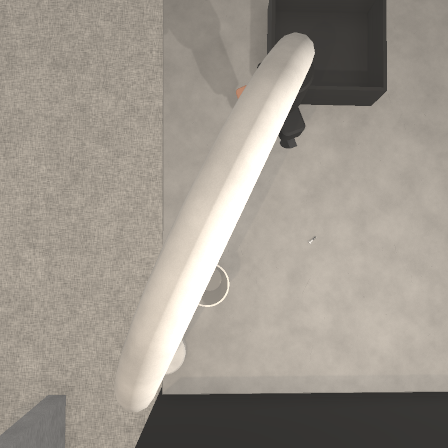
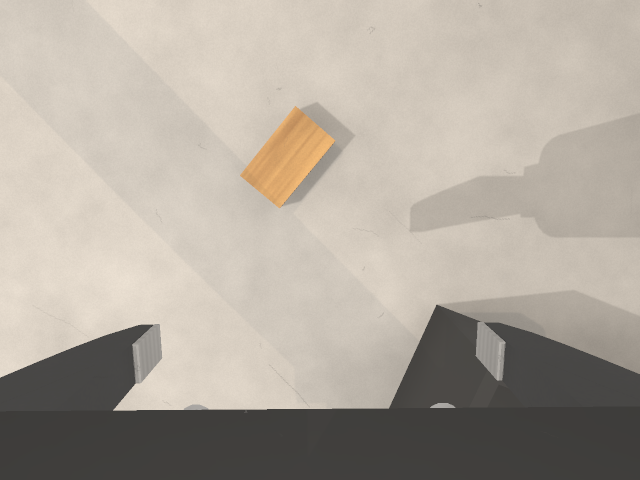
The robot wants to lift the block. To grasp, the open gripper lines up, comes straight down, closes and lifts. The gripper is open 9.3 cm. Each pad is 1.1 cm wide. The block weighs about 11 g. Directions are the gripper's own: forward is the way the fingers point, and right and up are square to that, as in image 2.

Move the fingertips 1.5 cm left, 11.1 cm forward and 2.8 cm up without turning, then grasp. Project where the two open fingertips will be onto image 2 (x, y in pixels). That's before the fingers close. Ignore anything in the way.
(208, 211) and (375, 210)

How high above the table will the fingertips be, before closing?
0.5 cm

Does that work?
No

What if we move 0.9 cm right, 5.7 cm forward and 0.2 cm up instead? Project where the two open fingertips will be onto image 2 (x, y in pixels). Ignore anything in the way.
(232, 281) and (445, 280)

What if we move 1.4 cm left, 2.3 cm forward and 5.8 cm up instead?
(133, 143) and (415, 142)

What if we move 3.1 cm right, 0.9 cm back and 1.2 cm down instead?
(262, 393) and (595, 390)

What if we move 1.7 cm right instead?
(217, 340) and (532, 338)
